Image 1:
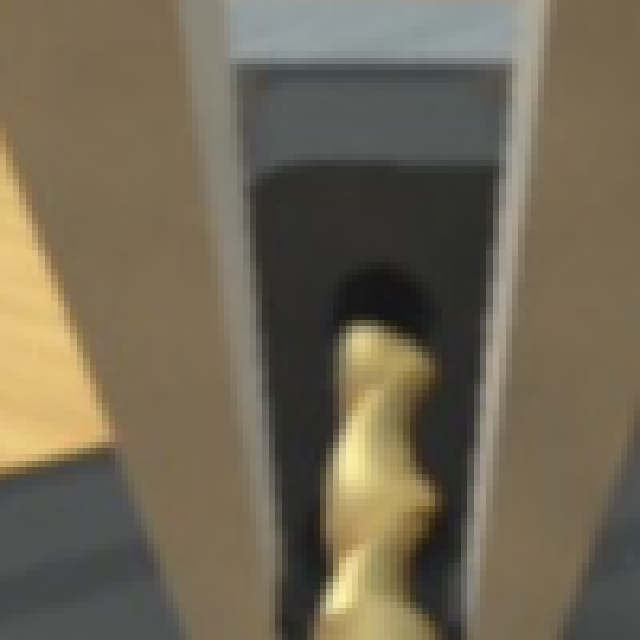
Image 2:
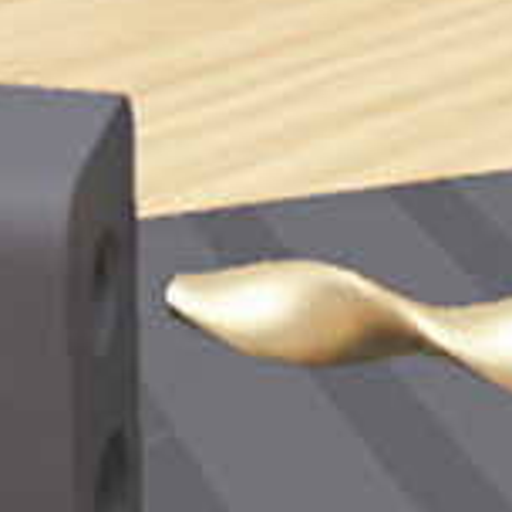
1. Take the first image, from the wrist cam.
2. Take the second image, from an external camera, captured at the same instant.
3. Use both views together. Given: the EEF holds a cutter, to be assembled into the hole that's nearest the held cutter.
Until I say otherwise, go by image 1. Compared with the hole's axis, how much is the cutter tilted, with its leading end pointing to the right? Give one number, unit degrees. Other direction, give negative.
4
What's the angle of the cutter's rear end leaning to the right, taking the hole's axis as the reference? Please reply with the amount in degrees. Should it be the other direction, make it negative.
-4
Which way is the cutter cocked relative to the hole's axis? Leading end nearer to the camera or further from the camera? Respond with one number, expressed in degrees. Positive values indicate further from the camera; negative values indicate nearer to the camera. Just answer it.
-1
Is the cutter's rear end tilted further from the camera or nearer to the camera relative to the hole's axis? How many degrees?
further, 1 degree
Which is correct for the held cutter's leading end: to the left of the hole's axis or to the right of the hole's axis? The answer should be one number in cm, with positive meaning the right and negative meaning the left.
0.02
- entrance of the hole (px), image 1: [382, 326]
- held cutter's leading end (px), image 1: [387, 357]
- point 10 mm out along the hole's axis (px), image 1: [386, 361]
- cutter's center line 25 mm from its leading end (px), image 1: [383, 460]
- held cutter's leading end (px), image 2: [180, 297]
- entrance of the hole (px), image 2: [104, 291]
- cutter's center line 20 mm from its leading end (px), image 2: [349, 320]
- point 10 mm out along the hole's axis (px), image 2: [189, 299]
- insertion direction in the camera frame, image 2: [-0.99, -0.10, 0.10]
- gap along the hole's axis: 0.89 cm
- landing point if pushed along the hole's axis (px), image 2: [105, 290]
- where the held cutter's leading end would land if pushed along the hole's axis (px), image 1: [384, 326]
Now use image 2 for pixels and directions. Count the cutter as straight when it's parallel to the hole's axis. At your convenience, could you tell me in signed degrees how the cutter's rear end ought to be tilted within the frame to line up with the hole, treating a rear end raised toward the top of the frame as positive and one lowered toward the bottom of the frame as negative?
+3°
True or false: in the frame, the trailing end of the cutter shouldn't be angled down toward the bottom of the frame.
True
